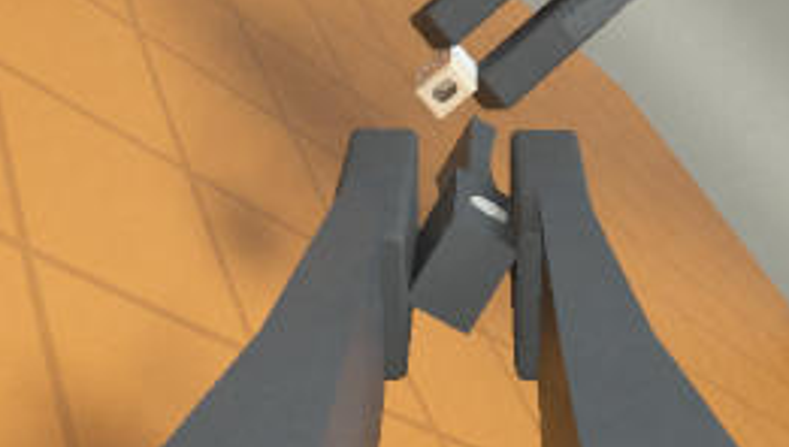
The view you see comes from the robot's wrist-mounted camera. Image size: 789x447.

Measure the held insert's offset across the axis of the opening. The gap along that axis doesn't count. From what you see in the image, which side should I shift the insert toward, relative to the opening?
The left

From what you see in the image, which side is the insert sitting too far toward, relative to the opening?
The right

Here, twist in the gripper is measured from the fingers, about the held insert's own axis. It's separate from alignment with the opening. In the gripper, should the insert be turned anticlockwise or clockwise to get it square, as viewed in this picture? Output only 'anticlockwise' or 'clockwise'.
anticlockwise

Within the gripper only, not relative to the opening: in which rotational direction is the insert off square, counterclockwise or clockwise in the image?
Clockwise

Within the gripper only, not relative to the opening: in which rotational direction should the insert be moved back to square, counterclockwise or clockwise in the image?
Counterclockwise

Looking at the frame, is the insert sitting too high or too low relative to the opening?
Too low

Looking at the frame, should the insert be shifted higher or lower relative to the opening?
Higher
